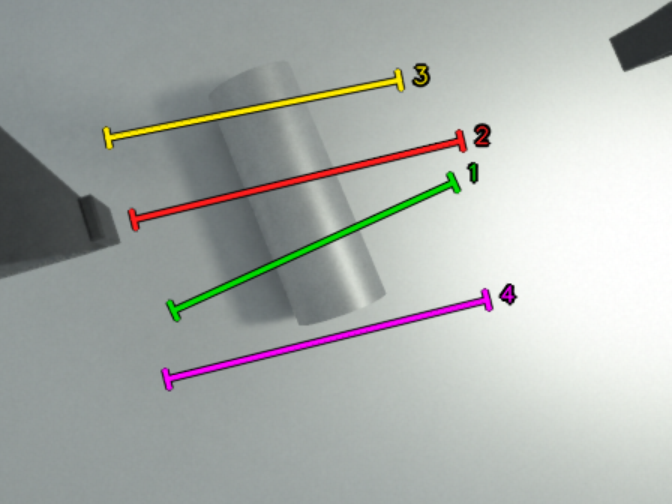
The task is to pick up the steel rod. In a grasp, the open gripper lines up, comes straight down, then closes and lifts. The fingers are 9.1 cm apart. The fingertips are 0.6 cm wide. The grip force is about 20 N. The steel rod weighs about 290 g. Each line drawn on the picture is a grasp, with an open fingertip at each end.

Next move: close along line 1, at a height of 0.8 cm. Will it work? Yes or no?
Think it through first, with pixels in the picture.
Open fingertips: [173, 310] and [453, 182]
Way in: clear.
The fingers overlap it by 1.8 cm from their tips.
Width at the pads: 2.5 cm
Once gripped, the pads press on it head-on.
Weight: about 290 g
Center of mass: [294, 192], 1.7 cm horizontally from the middle of where it's gripped
The pads can hold that.
Answer: Yes
